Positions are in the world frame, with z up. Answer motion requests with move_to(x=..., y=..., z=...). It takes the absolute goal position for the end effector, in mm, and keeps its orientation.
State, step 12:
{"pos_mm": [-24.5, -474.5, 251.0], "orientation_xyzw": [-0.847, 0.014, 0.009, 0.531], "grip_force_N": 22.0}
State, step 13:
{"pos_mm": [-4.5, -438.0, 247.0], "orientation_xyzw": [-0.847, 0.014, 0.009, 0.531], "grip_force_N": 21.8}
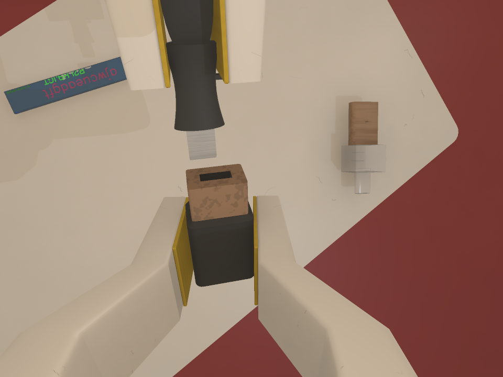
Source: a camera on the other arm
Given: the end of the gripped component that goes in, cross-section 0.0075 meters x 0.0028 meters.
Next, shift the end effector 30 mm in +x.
move_to(x=25.5, y=-438.0, z=247.0)

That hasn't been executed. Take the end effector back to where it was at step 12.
move_to(x=-24.5, y=-474.5, z=251.0)
